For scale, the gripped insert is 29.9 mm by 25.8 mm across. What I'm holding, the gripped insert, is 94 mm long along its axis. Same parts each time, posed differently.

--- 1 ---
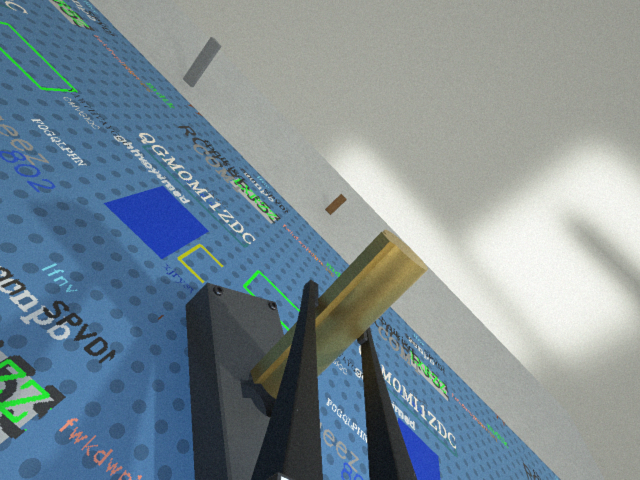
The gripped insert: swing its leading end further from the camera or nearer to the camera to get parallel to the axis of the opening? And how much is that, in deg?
5 deg further
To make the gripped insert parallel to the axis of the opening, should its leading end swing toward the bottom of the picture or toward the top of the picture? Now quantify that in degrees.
7 deg up
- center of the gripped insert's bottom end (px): (278, 379)

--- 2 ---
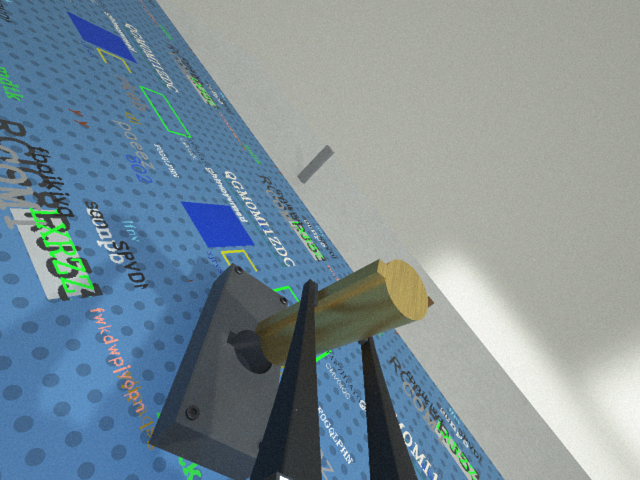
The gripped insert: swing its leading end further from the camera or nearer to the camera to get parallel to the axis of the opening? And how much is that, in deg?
18 deg nearer
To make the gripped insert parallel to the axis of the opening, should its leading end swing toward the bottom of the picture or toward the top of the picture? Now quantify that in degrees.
9 deg down
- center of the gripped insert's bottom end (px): (279, 342)

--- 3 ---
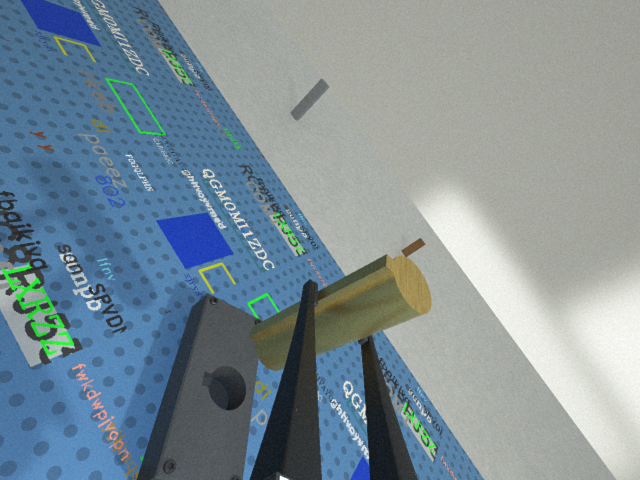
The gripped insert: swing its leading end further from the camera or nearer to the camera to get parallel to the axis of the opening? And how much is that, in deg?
5 deg nearer
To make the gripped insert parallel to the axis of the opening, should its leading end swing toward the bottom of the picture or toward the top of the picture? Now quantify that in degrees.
5 deg down
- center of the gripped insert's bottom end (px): (274, 347)

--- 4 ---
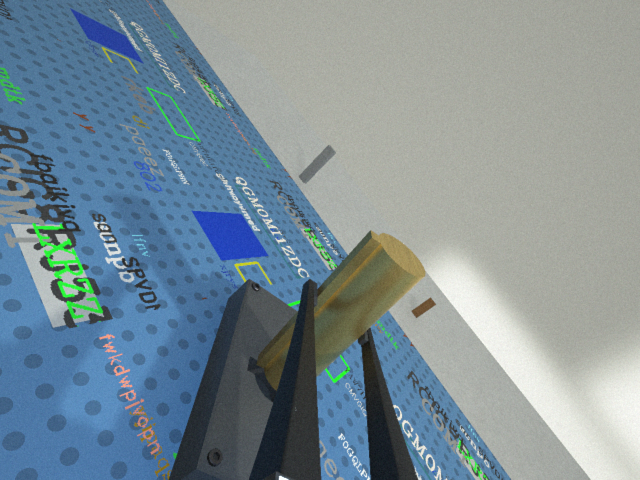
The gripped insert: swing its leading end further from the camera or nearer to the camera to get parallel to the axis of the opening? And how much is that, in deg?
5 deg nearer
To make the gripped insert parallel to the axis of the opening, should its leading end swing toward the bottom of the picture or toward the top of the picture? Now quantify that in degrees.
6 deg up
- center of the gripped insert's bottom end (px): (284, 373)

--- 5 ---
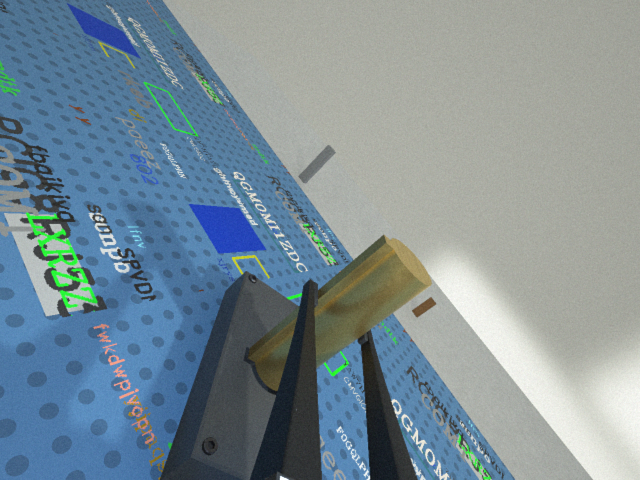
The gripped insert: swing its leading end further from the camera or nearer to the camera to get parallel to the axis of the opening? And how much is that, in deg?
0 deg
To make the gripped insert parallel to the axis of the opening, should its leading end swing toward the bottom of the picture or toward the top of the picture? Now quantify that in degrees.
0 deg
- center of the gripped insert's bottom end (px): (274, 367)

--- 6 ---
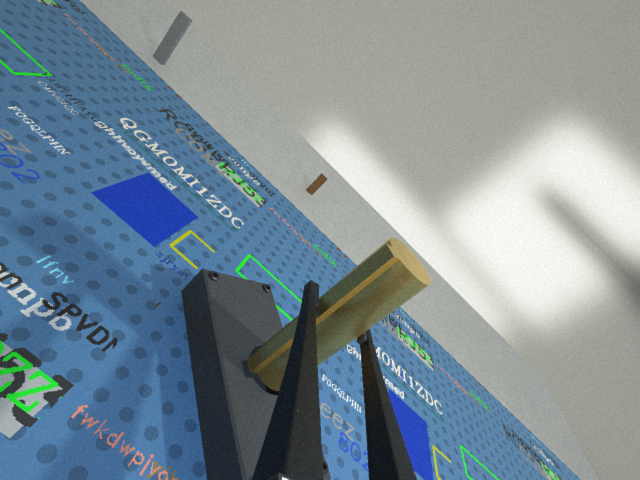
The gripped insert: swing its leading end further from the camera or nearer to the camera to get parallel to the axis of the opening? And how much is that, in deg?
0 deg
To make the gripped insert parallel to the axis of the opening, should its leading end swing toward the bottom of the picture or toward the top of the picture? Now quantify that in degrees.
0 deg
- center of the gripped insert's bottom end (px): (273, 367)

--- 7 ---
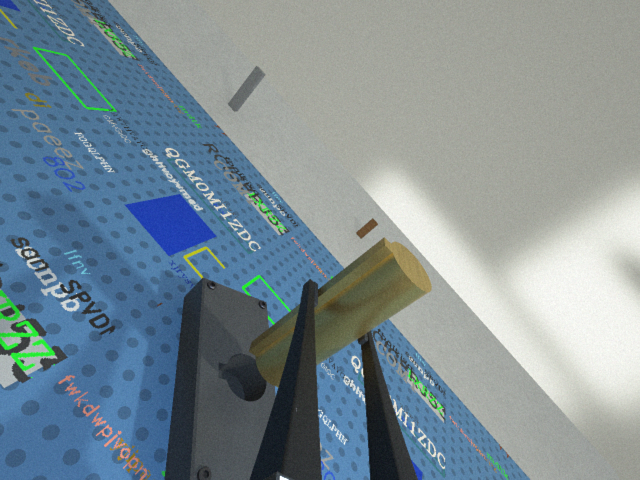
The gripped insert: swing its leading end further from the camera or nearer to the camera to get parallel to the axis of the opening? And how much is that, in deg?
2 deg nearer
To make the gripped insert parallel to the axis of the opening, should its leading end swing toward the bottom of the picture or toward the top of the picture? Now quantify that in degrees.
1 deg down
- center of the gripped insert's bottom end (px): (275, 363)

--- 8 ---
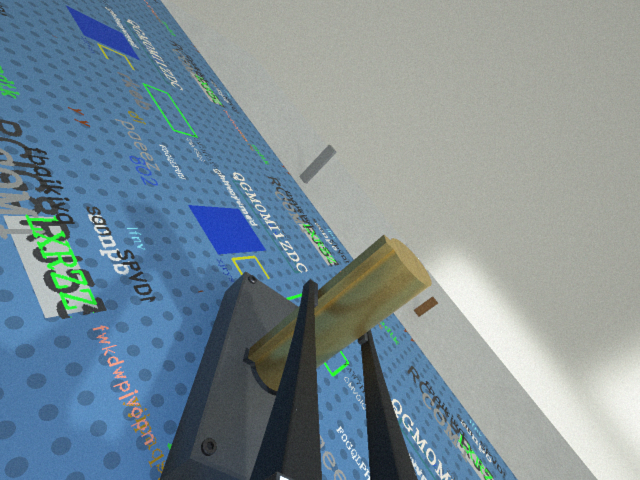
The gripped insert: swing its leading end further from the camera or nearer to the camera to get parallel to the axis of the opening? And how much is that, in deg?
0 deg
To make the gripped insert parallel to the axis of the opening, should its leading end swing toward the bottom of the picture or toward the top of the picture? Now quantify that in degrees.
0 deg
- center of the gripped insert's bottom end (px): (274, 367)
